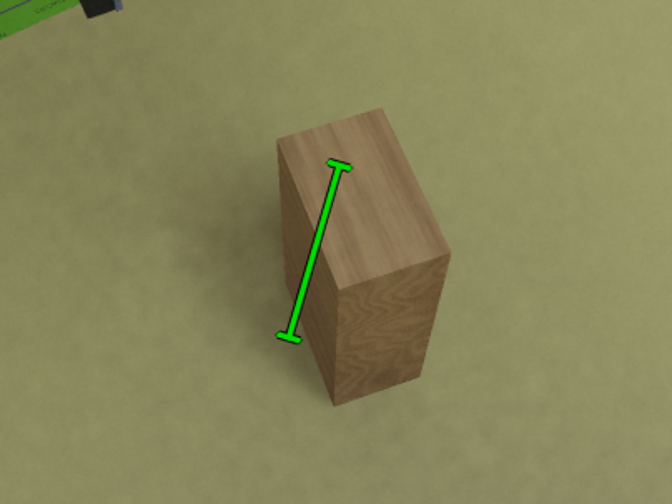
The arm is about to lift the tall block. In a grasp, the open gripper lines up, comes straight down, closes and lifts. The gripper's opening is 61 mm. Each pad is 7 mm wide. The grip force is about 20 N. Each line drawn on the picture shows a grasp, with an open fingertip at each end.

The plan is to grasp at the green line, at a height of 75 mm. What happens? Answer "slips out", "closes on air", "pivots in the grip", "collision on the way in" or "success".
collision on the way in
